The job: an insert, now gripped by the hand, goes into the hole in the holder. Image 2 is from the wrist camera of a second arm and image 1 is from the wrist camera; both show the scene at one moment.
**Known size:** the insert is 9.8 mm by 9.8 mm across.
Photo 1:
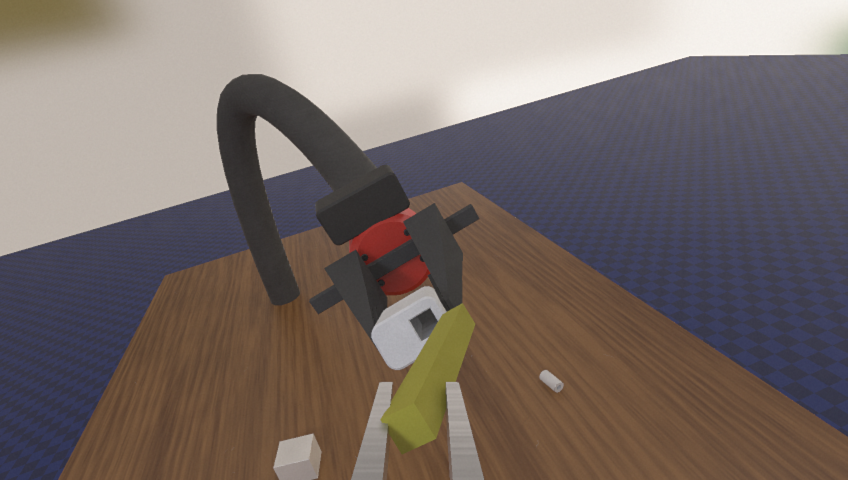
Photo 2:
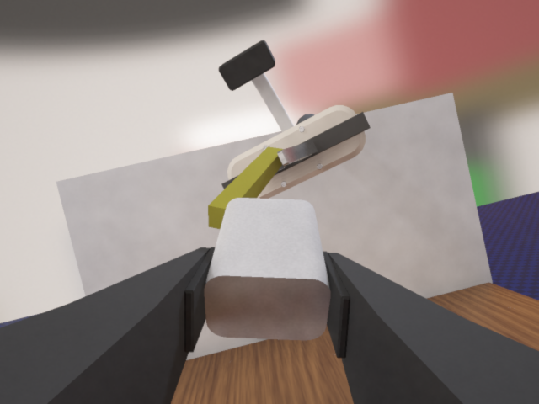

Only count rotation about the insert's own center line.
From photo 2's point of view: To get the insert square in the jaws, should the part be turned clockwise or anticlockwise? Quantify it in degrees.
32.5 degrees anticlockwise
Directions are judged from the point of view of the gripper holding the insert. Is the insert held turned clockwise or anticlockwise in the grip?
Anticlockwise
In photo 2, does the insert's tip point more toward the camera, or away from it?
Toward
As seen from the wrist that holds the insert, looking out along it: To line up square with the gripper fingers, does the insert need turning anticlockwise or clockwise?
Clockwise
